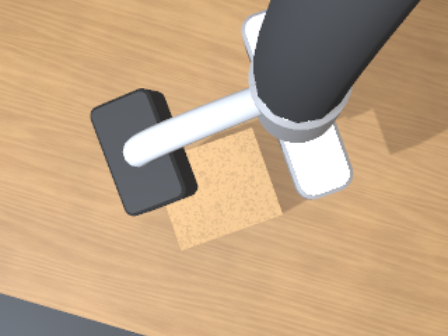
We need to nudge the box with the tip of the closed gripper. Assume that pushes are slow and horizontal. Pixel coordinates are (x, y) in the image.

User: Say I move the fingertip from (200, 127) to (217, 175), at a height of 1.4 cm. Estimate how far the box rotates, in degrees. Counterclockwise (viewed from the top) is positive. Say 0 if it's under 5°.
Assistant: 0
